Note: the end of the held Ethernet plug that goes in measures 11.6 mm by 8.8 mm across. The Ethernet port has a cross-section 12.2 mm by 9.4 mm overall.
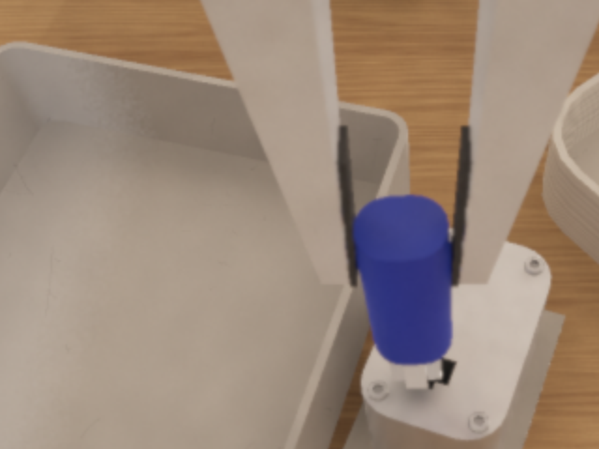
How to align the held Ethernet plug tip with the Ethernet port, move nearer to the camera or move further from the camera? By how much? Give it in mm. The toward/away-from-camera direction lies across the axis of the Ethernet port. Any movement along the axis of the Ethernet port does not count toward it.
further, 3 mm

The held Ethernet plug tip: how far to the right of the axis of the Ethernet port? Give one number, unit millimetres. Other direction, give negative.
-3

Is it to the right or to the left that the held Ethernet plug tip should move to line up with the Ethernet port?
right

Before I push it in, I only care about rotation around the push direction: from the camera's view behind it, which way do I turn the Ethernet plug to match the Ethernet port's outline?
Clockwise

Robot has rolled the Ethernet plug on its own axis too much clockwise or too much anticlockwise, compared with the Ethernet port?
anticlockwise

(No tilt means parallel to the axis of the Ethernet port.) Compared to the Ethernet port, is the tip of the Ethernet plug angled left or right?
Right.

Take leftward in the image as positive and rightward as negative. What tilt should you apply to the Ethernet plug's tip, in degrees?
2°

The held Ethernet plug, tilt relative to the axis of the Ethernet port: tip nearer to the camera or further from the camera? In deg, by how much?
further, 1°
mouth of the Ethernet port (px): (429, 366)
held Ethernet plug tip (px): (416, 367)
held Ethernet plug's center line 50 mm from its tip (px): (402, 244)
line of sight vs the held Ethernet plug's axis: 27°
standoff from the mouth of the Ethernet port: 5 mm
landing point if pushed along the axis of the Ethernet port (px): (417, 376)
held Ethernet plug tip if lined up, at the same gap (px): (429, 357)
